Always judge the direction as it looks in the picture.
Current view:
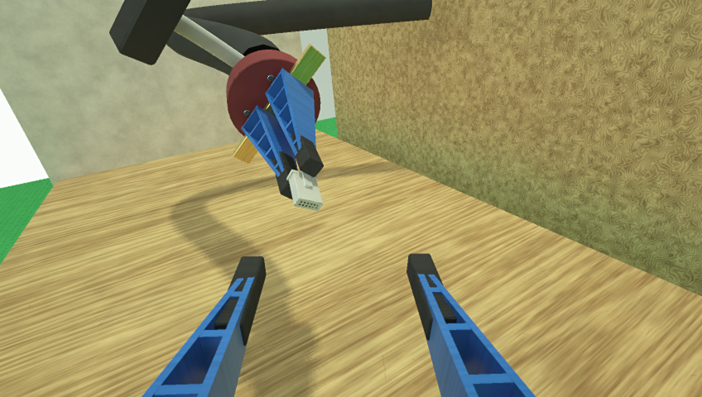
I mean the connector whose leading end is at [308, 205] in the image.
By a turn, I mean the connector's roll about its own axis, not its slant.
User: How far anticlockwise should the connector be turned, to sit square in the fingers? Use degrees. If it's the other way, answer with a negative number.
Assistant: -11
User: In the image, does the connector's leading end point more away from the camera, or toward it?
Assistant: Toward
